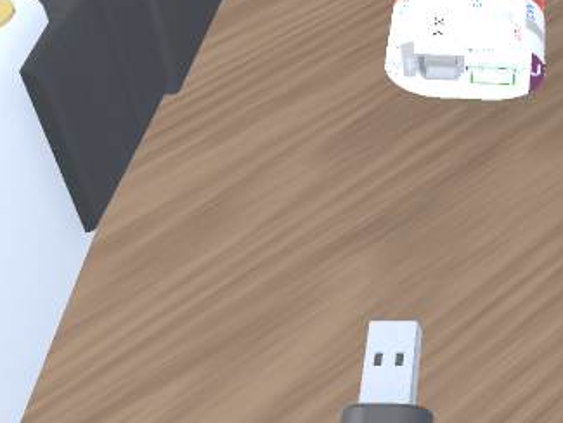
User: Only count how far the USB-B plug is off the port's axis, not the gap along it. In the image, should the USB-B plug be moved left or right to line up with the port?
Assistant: Right
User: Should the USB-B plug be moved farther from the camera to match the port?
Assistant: No
